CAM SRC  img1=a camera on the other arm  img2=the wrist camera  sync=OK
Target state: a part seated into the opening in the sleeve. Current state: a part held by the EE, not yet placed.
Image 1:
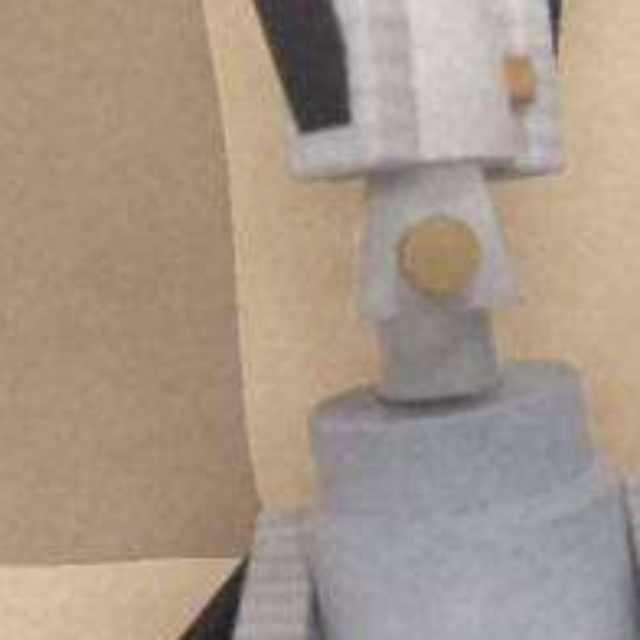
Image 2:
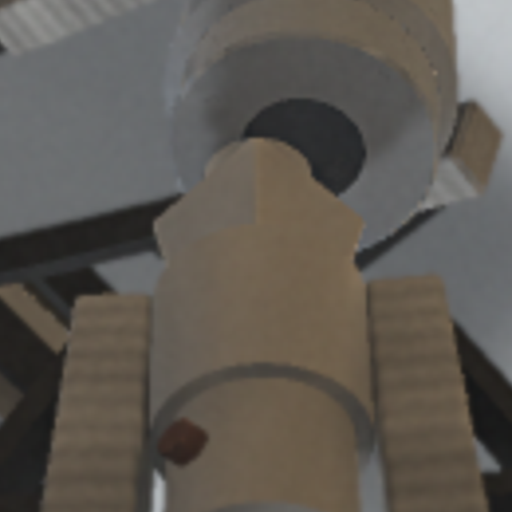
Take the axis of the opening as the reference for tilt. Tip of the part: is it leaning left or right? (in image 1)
Left.

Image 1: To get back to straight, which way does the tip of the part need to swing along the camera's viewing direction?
Away from the camera

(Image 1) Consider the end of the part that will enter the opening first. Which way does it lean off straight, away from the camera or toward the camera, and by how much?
Toward the camera, 4.9°

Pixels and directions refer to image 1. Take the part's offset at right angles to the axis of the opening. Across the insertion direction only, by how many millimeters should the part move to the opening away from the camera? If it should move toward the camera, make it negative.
+4 mm

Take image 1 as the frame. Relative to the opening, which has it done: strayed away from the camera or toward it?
toward

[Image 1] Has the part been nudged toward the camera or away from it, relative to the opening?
Toward it
